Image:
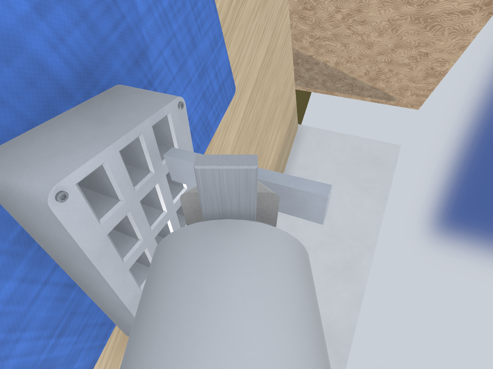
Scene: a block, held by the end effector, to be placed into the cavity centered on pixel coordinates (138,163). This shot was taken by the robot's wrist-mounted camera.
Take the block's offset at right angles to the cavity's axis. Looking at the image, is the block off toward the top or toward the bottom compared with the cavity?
It's off toward the top of the image.
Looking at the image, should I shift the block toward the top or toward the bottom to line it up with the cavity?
Shift it toward the bottom of the image.
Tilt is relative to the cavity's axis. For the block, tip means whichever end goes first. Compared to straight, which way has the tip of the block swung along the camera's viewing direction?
Away from the camera
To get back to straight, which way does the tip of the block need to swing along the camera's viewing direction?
Toward the camera
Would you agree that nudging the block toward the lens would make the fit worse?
No
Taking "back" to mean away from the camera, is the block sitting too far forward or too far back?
too far back
